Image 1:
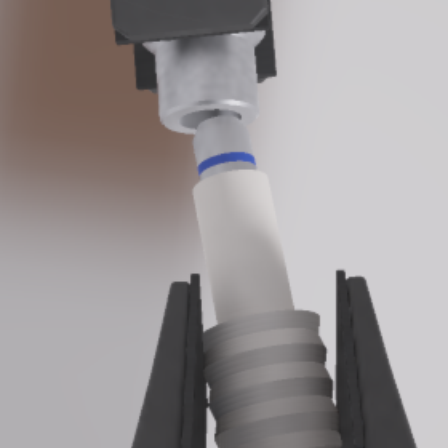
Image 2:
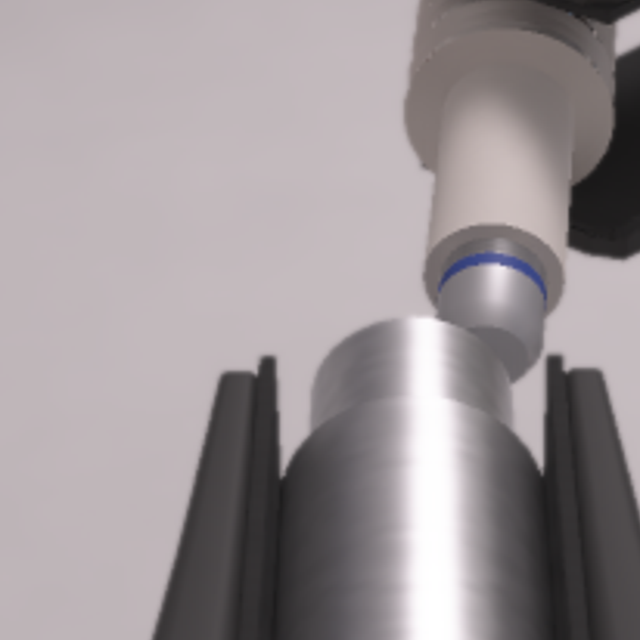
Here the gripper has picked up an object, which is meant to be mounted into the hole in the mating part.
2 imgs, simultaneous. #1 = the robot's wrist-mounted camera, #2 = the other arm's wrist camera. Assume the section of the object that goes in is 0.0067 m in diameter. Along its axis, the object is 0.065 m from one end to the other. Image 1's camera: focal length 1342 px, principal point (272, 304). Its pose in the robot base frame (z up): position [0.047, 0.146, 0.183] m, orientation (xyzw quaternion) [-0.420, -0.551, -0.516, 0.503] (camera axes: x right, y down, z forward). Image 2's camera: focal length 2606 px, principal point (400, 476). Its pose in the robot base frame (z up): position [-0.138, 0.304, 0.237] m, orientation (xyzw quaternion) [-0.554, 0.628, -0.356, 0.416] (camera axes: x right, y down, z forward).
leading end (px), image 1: (218, 125)
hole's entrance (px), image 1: (210, 119)
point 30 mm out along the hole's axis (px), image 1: (230, 365)
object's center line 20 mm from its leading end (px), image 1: (250, 286)
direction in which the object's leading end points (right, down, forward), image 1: [-0.19, -0.95, 0.26]
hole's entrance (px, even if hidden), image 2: (411, 398)
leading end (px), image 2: (486, 358)
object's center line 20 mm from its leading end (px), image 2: (504, 163)
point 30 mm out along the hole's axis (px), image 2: (409, 150)
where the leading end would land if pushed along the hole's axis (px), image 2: (487, 379)
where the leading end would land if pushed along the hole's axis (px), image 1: (217, 106)
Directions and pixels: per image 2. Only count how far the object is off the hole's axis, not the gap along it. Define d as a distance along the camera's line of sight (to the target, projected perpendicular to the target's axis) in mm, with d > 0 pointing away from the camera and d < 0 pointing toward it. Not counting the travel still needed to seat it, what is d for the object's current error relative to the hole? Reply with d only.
-1.2
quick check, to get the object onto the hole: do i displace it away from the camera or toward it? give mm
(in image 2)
away from the camera, 1.2 mm
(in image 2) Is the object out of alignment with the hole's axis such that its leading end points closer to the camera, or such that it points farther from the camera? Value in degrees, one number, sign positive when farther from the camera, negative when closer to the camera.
6.1
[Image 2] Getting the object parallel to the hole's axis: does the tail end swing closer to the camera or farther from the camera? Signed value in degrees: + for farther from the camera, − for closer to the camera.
6.1
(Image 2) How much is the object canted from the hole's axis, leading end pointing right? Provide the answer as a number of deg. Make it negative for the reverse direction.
-5.0
